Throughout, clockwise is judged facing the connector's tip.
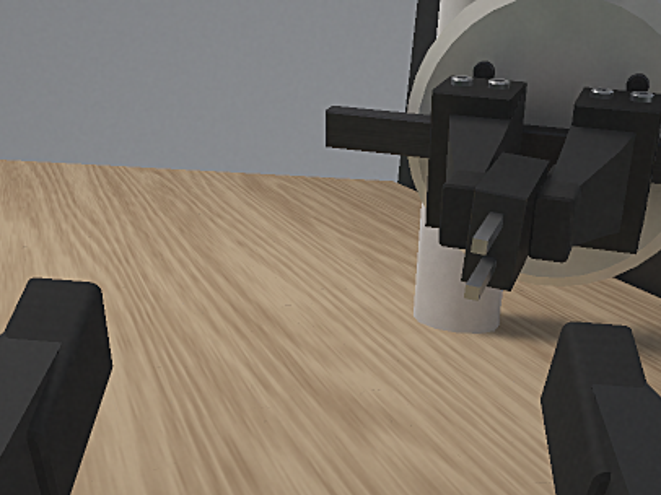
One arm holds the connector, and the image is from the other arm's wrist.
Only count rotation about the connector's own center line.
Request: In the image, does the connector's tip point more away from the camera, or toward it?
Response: toward
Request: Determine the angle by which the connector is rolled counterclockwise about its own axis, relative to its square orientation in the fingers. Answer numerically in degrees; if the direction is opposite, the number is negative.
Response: -4.1
